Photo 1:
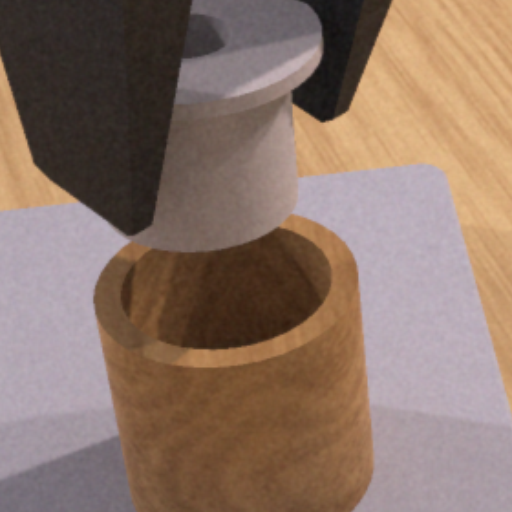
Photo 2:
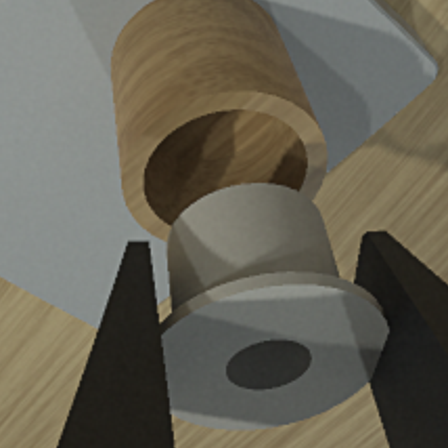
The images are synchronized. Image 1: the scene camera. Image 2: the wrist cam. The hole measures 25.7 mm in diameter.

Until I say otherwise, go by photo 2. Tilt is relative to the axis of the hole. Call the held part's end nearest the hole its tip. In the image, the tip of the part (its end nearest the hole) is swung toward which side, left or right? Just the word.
right
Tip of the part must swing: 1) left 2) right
1
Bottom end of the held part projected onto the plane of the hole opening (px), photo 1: [214, 282]
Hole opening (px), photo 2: [226, 177]
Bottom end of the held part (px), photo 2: [246, 242]
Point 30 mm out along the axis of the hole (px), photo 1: [198, 76]
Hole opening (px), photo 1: [227, 283]
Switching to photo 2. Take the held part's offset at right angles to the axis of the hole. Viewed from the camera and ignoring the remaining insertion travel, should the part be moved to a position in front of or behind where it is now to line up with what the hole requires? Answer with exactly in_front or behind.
in_front
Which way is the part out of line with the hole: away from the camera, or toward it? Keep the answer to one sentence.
It is out of line away from the camera.
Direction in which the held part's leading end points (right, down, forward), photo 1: [-0.05, 0.83, 0.56]
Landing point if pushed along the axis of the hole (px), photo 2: [231, 183]
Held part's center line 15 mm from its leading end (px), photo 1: [189, 89]
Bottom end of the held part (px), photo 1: [201, 197]
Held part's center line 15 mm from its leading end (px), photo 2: [261, 323]
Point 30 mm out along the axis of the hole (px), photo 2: [263, 328]
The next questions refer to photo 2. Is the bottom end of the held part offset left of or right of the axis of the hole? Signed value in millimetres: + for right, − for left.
0
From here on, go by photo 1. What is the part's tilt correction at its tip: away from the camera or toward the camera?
The tip needs 1.7° away from the camera.
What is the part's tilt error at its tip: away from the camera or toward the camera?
The tip is off by 1.7° toward the camera.
